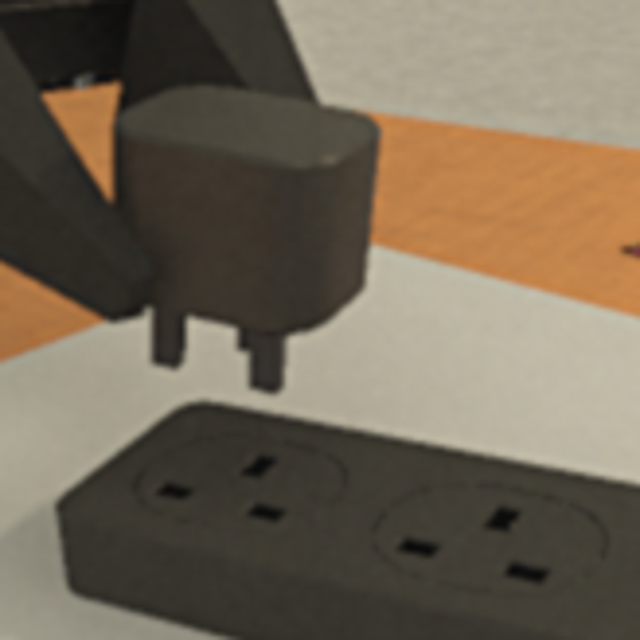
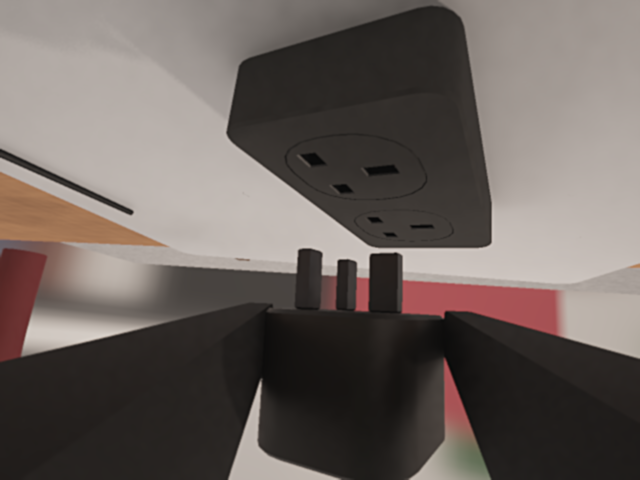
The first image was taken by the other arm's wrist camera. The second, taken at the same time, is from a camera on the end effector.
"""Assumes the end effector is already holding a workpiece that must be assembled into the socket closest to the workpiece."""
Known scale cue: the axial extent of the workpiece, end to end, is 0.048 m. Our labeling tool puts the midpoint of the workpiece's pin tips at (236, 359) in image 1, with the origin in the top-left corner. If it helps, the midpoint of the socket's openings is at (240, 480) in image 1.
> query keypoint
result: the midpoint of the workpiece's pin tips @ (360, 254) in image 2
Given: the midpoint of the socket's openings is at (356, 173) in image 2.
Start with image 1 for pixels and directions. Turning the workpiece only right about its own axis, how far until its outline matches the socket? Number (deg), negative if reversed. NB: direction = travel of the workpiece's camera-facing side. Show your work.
Across its tip, its midline runs from (175, 344) to (299, 375)
Matched to the socket, that would run from (178, 343) to (297, 377)
So it's rolled about 4° right
=> -4

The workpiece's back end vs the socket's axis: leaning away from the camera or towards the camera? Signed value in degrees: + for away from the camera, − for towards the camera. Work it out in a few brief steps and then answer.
If it were straight, the workpiece would be seen about 67° from end-on
It's seen about 65° from end-on
Its back end leans 67 - 65 = 2° towards the camera, so its tip points away from the camera
=> -2

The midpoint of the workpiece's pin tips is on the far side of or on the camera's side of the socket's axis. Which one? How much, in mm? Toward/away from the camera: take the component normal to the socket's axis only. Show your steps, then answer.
Image 1: tip at (236, 359), socket at (240, 480)
Image 2: tip at (360, 254), socket at (356, 173)
Let g be the gap along the axis, d the offset away from image 1's camera, and s the offset to the right in image 1
s ≈ 0.6 mm
In image 1 it looks 24.8 mm out along the axis: 0.88 g + 0.47 d = 24.8
In image 2 it looks 22.0 mm out along the axis: 0.91 g - 0.34 d + 0.24 s = 22.0
Solving: g = 25.7 mm, d = 4.6 mm
=> 4.6 mm to the far side
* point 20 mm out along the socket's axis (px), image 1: (235, 394)
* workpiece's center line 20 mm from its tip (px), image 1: (241, 266)
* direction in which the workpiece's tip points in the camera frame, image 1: [-0.04, 0.81, 0.58]
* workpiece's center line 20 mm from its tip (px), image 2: (358, 327)
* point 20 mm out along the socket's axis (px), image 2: (350, 236)
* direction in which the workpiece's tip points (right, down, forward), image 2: [0.04, -0.98, 0.17]
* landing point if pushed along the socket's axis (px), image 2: (367, 169)
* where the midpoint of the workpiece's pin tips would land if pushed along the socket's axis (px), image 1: (243, 470)

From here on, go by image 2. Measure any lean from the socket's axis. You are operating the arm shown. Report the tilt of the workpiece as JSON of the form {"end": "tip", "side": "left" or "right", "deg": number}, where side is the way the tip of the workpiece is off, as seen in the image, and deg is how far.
{"end": "tip", "side": "left", "deg": 3}

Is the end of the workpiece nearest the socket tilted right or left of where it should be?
left

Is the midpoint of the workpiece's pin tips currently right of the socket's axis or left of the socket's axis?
right

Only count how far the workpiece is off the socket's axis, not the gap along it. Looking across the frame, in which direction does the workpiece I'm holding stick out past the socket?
To the right.
